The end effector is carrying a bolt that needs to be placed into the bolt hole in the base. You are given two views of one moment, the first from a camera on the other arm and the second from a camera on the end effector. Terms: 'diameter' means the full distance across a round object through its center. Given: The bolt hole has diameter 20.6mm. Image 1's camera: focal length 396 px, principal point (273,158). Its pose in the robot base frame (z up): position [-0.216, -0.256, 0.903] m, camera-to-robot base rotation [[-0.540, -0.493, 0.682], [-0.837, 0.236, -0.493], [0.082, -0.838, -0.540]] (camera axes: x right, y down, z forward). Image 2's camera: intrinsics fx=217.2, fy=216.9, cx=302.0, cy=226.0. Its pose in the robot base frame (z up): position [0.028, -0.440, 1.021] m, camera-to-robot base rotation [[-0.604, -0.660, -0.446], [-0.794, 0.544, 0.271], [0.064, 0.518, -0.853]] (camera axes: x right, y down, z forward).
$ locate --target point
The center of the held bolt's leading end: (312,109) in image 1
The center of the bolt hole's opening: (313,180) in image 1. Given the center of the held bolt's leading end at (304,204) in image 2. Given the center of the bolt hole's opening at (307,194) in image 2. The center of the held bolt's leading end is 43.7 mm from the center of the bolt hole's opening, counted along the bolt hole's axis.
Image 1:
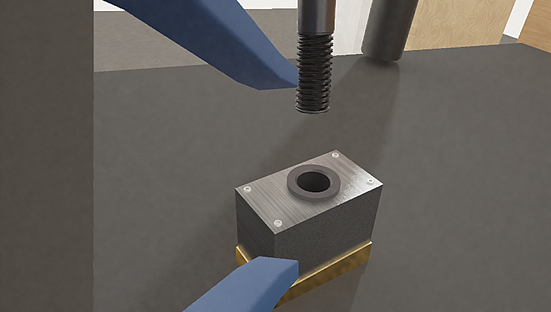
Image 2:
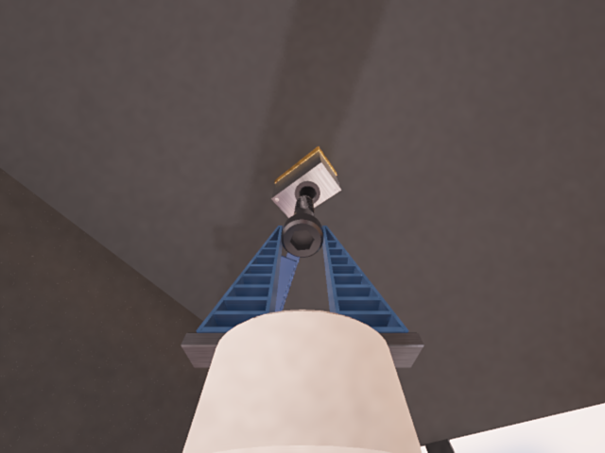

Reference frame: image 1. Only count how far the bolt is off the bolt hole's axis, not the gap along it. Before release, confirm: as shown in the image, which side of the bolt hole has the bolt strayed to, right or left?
Left
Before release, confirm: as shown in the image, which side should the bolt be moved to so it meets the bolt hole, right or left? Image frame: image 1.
Right
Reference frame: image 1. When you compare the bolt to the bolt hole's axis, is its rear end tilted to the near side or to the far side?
far side
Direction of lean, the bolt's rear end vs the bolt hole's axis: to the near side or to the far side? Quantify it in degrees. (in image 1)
far side, 11°
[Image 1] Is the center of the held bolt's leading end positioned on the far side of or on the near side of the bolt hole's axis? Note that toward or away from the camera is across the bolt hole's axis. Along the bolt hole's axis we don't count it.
far side
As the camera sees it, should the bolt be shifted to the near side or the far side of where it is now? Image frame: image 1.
the near side
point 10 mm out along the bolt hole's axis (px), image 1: (314,166)
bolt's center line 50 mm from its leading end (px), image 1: (316,15)
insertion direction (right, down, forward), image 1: [-0.01, 0.82, 0.58]
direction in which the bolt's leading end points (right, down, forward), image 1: [0.00, 0.91, 0.42]
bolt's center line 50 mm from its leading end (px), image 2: (303,221)
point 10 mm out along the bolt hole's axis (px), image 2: (307,197)
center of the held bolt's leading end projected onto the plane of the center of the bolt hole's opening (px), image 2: (304,187)
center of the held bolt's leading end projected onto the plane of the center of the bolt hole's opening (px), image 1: (307,170)
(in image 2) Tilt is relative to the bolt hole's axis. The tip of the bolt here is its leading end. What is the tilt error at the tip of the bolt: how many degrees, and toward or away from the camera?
11° away from the camera
